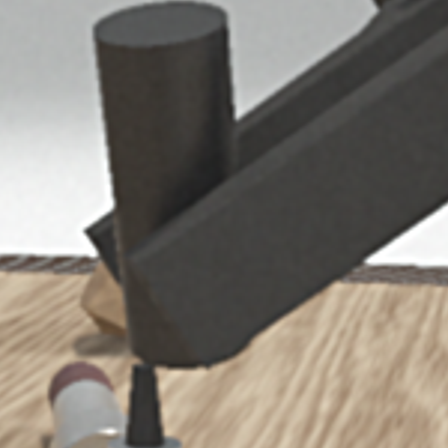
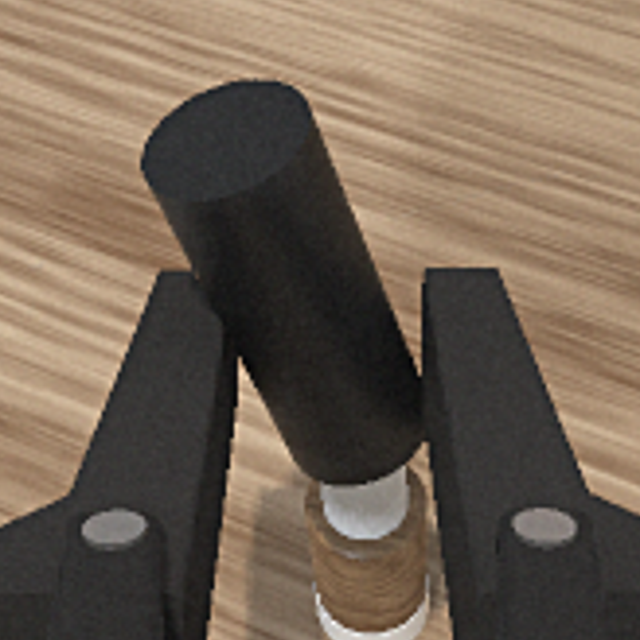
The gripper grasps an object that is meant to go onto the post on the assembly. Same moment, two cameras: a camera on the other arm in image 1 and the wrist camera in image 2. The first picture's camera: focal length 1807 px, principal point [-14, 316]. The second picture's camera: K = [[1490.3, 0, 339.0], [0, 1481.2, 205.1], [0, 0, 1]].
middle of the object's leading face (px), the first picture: [190, 340]
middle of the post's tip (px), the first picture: [143, 365]
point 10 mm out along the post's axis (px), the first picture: [142, 291]
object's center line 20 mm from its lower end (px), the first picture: [177, 204]
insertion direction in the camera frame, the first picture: [0.03, 0.98, 0.21]
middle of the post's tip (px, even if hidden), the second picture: [357, 390]
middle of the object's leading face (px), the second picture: [360, 426]
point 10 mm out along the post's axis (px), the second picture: [353, 343]
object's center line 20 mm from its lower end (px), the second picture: [305, 310]
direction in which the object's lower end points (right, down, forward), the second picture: [0.29, 0.70, 0.65]
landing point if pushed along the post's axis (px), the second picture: [361, 439]
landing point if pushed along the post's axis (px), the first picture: [190, 361]
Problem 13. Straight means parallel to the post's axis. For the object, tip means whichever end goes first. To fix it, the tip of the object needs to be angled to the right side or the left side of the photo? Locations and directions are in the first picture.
It needs to be angled to the left side.
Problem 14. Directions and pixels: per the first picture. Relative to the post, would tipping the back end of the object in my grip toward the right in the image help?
Yes
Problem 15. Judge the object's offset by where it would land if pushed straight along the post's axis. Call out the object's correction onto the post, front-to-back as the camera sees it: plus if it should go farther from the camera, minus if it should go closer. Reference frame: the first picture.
-2 mm
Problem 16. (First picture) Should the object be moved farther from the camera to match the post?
No
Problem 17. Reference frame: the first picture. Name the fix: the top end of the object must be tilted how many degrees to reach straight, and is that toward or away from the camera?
15 degrees away from the camera
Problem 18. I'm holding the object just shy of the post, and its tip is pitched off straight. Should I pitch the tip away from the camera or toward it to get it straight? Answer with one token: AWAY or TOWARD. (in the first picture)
TOWARD
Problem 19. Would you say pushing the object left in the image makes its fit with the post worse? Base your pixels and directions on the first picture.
No
